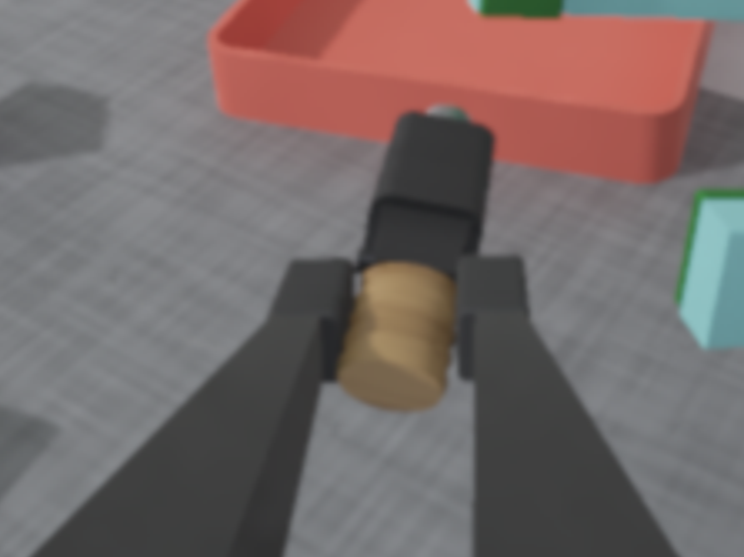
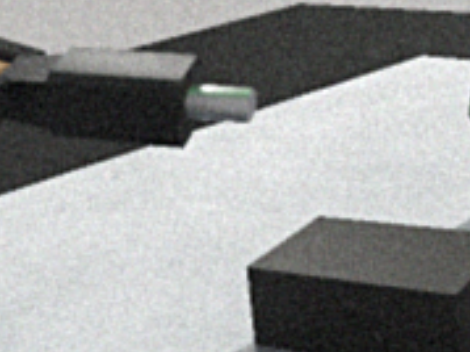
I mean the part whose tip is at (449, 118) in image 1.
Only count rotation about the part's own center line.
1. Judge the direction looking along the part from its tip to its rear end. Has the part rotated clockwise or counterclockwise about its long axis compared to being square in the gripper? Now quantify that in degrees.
counterclockwise, 11 degrees
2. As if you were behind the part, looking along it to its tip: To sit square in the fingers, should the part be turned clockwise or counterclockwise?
counterclockwise
